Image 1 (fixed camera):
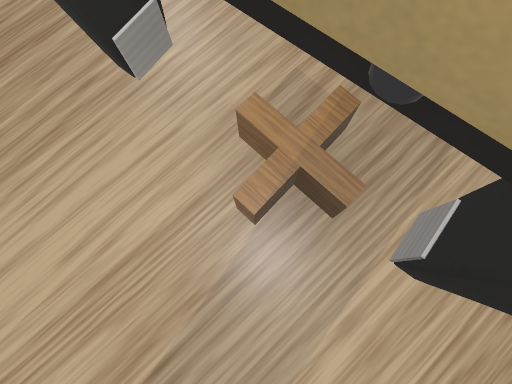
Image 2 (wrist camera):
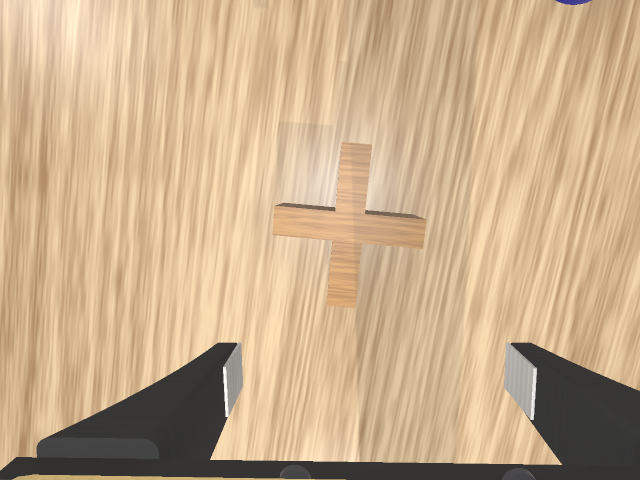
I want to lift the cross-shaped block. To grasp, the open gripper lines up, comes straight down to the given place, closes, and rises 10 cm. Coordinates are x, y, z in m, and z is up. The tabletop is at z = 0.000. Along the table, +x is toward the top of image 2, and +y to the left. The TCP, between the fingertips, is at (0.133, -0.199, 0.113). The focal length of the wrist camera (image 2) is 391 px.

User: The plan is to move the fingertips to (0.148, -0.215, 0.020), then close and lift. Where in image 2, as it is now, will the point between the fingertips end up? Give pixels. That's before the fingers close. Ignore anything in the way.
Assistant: (386, 258)

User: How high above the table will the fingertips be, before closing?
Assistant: 0.020 m

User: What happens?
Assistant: It's held firmly, and lifts cleanly.

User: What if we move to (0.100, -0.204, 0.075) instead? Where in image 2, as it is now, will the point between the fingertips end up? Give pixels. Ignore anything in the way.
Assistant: (373, 397)

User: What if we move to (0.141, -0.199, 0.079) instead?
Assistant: (364, 305)

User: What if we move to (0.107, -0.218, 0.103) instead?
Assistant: (422, 425)

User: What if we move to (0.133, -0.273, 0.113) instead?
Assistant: (620, 369)

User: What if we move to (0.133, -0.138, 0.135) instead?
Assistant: (141, 398)

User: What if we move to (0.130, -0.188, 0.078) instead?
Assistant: (335, 330)

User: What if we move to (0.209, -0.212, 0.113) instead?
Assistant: (423, 108)

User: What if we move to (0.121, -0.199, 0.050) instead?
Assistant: (359, 327)
